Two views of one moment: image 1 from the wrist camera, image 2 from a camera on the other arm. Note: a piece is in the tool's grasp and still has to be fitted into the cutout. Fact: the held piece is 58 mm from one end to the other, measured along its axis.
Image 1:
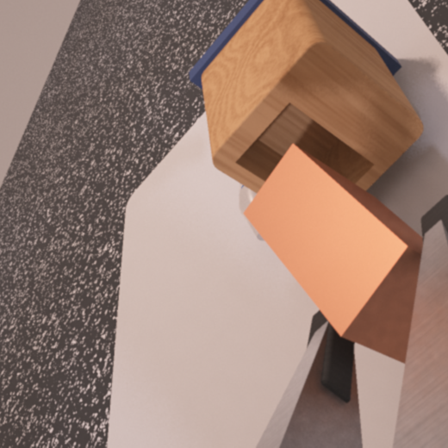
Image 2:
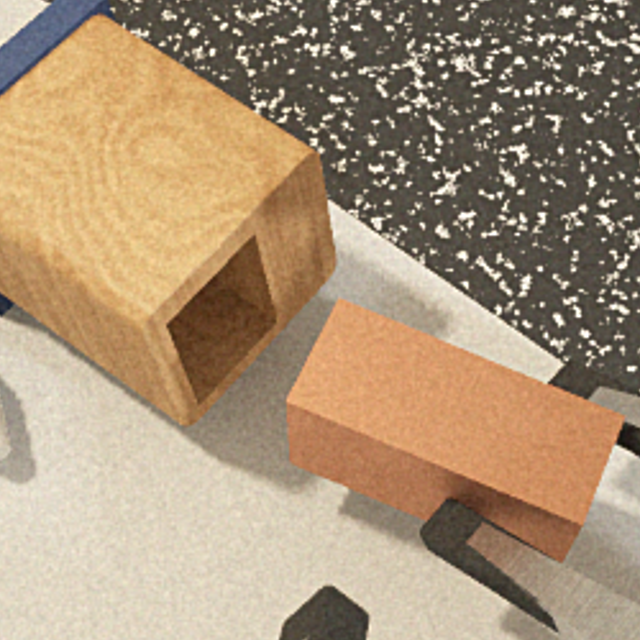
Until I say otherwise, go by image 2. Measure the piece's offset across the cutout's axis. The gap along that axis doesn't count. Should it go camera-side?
No.
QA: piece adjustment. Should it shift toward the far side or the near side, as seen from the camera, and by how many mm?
Far side, 2.9 mm
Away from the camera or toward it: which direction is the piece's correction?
Away from the camera.
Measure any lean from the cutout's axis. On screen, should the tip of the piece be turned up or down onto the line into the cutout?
up
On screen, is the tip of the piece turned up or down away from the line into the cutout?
down
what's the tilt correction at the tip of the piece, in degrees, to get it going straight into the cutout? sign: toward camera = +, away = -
-11°
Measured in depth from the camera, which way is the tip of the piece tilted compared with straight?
Toward the camera
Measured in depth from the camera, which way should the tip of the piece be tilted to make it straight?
Away from the camera
